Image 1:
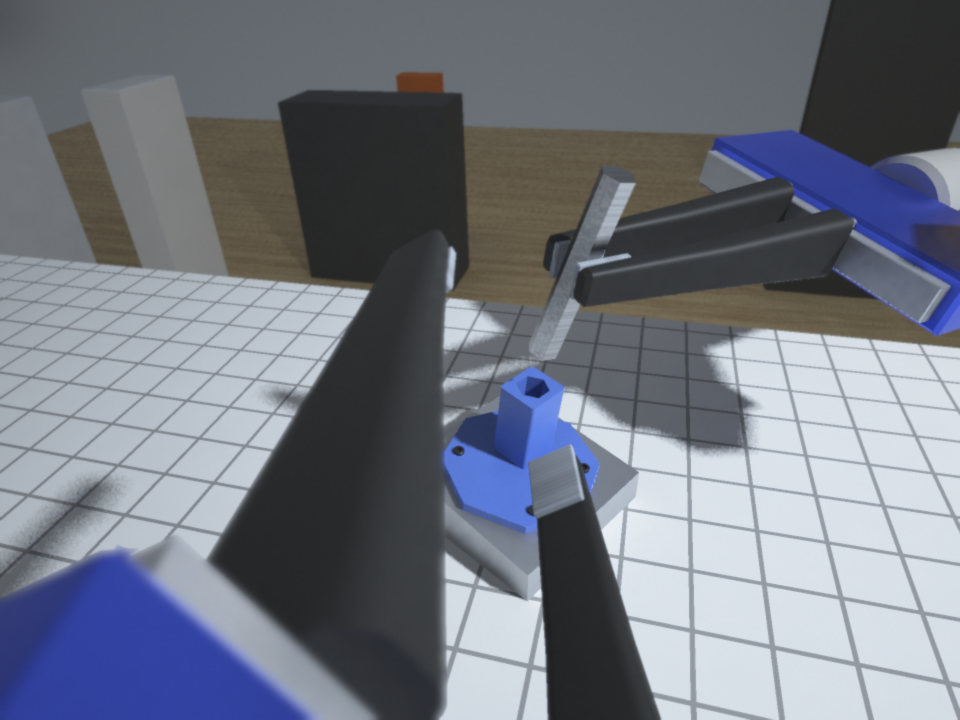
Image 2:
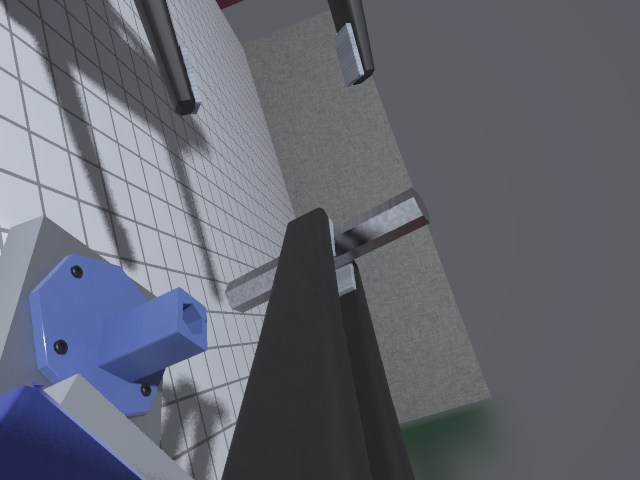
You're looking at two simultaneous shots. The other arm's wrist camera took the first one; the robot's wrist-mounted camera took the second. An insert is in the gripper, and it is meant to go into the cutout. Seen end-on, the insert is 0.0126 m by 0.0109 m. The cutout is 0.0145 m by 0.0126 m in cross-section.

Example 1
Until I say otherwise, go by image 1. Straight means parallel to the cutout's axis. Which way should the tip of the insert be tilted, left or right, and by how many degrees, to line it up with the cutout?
Right, 11 degrees
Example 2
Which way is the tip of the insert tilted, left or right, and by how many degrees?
Left, 11 degrees
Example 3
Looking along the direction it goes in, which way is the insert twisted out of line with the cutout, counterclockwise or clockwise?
It's twisted 20° clockwise out of line.
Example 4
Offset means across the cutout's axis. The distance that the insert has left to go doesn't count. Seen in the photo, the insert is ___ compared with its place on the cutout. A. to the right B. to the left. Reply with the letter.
A
